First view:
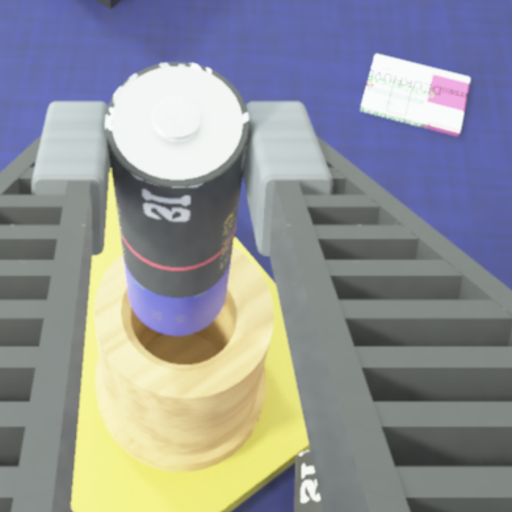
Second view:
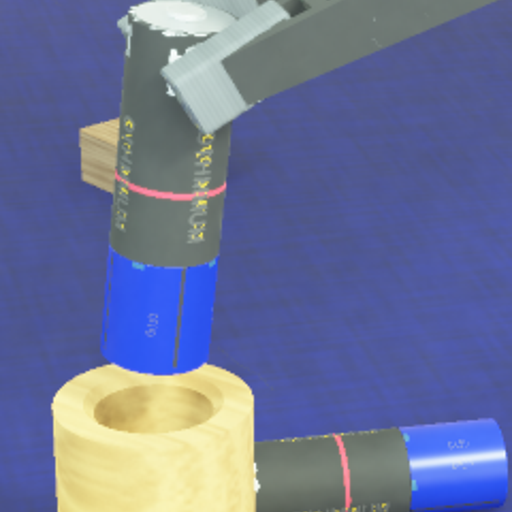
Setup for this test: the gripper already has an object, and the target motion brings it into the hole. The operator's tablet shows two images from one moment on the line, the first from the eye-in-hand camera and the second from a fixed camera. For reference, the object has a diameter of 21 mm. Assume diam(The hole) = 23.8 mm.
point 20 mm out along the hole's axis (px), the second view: (150, 311)
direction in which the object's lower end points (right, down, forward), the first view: [0.03, 0.50, 0.86]
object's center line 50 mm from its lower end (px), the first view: (177, 181)
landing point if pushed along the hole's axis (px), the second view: (156, 405)
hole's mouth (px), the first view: (183, 310)
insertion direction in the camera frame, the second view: [-0.06, 0.90, 0.42]

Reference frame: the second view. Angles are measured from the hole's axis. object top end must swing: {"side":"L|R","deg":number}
{"side":"L","deg":6}

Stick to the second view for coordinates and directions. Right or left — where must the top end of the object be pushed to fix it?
It must be pushed to the left.
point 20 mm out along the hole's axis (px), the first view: (185, 267)
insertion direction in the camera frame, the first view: [0.01, 0.59, 0.80]

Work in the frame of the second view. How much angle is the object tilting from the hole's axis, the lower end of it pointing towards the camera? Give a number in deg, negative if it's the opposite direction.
1

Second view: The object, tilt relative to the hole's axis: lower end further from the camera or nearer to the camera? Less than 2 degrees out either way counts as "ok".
ok

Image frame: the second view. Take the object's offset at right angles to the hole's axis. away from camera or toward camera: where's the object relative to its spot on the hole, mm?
toward camera, 1.6 mm

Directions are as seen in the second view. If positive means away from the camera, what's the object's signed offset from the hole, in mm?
-1.6 mm
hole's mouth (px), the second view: (153, 401)
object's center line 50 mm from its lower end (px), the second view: (176, 117)
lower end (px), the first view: (177, 287)
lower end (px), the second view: (154, 353)
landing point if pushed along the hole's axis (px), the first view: (176, 310)
